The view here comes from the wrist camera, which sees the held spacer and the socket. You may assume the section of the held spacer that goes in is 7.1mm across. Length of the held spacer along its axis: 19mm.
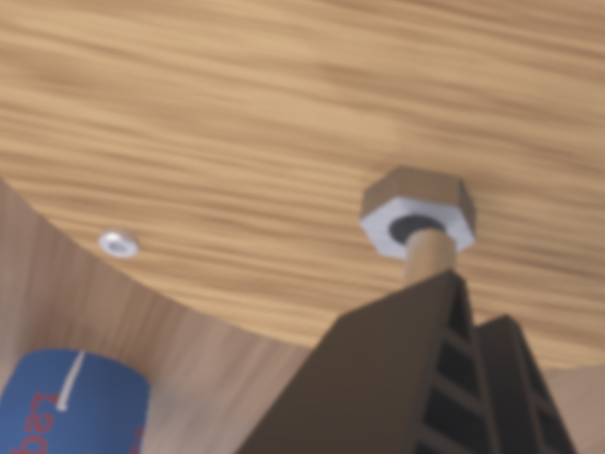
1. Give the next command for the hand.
Swing the held spacer's tail end 6 degrees away from the camera, pivoting on its leading end. Move the held spacer 2.1 mm left and 2.2 mm away from the camera. Then guide it straight in.
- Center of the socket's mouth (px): x=417, y=232
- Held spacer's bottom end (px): x=431, y=246
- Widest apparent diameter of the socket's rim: 60 px
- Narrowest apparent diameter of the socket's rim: 34 px
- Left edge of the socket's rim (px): x=387, y=229
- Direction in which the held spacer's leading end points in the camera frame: [0.06, -0.77, 0.63]
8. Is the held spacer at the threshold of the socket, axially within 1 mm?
No
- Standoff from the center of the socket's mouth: 3.8 mm
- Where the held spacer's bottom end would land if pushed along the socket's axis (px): x=433, y=224
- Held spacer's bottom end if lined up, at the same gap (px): x=415, y=254
